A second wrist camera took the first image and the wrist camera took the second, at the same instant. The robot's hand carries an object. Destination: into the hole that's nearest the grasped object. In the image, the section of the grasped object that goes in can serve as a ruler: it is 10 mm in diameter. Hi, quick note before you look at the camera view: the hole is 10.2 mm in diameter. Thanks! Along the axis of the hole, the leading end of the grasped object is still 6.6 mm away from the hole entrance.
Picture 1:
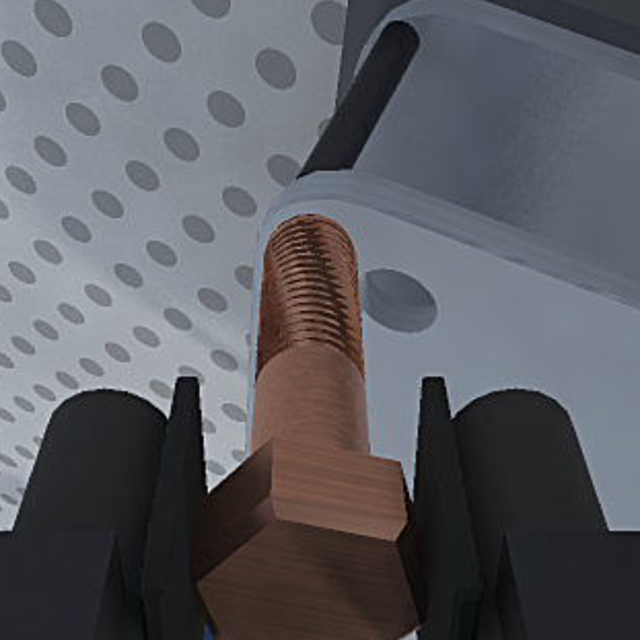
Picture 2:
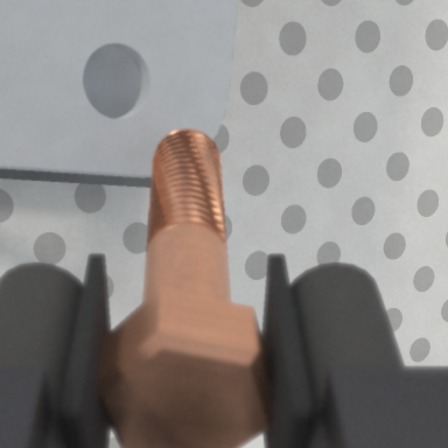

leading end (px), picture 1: [310, 256]
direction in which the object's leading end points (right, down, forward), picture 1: [0.00, -0.65, 0.76]
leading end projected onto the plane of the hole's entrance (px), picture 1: [333, 214]

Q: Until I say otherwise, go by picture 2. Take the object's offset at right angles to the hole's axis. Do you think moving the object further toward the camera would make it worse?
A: No
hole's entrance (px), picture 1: [395, 301]
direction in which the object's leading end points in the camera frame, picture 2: [0.00, -0.65, 0.76]
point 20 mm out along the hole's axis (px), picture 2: [167, 73]
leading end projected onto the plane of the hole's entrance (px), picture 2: [169, 157]

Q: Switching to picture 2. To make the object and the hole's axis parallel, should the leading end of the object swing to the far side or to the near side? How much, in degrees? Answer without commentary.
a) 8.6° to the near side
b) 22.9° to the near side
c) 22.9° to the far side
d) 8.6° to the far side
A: b

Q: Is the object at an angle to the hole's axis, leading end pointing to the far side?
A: yes
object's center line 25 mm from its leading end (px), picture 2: [186, 250]
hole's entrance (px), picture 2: [117, 81]
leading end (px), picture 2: [186, 159]

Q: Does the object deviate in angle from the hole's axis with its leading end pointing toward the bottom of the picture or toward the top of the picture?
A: up
